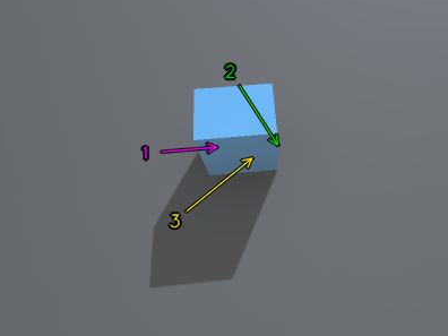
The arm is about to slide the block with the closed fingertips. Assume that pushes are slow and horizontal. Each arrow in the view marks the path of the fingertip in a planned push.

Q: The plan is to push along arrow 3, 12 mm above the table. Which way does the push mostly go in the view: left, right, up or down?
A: right

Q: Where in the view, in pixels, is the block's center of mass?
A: (239, 132)

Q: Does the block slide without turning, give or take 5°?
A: No
